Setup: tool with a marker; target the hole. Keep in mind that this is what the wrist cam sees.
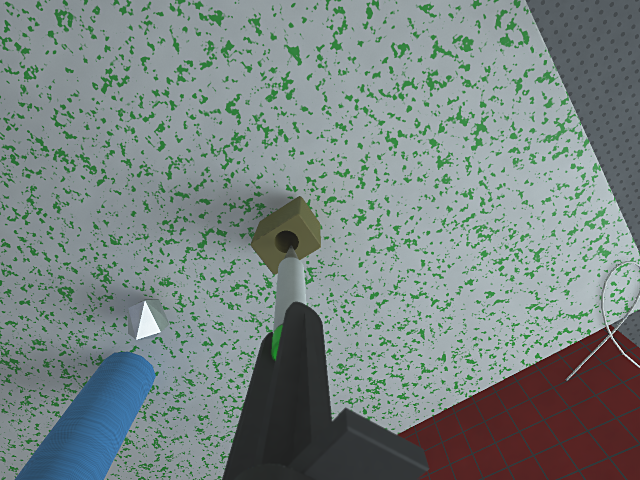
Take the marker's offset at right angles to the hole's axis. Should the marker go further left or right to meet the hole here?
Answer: left
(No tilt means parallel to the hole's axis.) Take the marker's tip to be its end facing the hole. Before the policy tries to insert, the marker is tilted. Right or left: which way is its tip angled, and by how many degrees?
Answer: Left, 3 degrees
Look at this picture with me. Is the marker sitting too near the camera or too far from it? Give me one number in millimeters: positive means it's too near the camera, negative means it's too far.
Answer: -2 mm
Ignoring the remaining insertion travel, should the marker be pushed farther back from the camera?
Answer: No.
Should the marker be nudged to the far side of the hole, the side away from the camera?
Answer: No
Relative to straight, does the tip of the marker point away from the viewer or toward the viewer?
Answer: away
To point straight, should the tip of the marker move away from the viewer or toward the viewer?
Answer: toward
